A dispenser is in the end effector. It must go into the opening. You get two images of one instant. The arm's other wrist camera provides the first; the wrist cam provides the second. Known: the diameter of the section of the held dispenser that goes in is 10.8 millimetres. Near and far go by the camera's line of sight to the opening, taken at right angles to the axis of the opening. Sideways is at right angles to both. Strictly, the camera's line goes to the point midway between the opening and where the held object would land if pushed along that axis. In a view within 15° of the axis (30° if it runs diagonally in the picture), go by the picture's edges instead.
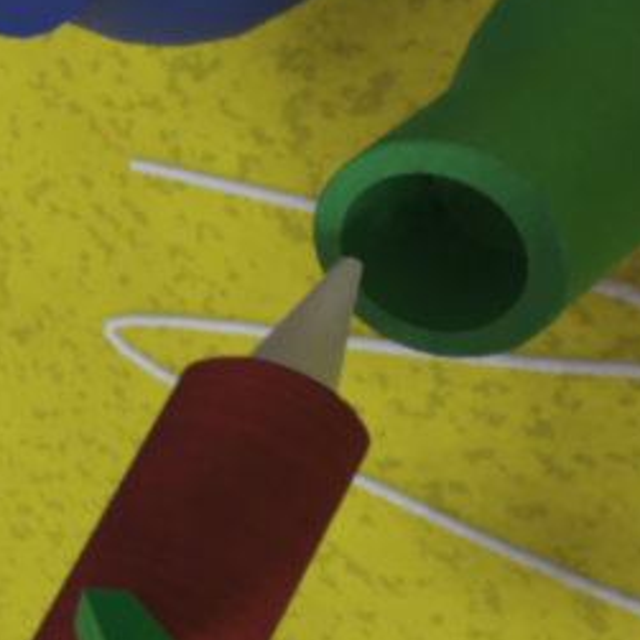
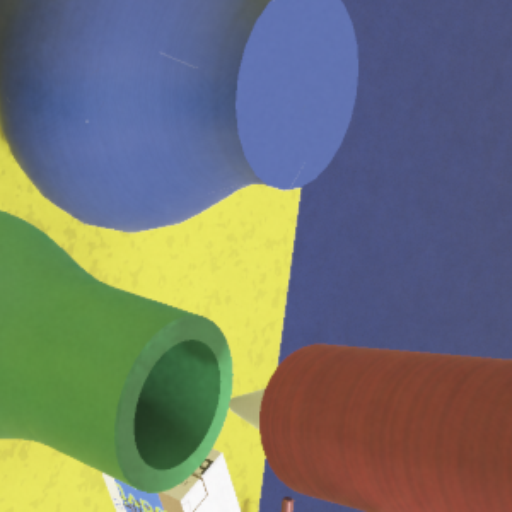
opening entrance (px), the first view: [428, 254]
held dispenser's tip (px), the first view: [350, 263]
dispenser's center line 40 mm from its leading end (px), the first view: [179, 581]
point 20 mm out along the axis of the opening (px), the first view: [314, 345]
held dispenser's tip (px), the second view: [235, 404]
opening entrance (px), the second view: [179, 404]
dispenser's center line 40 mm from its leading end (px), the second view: [434, 439]
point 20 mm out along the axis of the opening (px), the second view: [295, 451]
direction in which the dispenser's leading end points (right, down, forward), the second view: [-0.49, 0.13, 0.86]
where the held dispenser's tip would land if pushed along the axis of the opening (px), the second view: [199, 390]
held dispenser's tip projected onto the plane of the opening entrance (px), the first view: [387, 235]
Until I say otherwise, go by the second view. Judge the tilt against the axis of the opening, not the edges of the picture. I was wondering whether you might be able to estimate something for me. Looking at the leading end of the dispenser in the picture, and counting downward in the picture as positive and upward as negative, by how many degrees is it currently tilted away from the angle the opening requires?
+5.9°
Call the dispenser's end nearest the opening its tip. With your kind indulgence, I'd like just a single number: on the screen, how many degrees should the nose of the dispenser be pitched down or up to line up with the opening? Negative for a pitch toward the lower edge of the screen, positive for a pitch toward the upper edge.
+5.9°
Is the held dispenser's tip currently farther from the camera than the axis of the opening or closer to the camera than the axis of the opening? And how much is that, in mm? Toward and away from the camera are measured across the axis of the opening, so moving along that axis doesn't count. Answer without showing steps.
farther, 3 mm
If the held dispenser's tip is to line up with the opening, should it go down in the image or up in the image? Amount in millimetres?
down, 3 mm
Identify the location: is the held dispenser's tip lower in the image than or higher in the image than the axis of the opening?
higher
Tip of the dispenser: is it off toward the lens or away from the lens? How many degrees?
Away from the lens, 23.4°
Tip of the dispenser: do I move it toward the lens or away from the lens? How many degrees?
Toward the lens, 23.4°
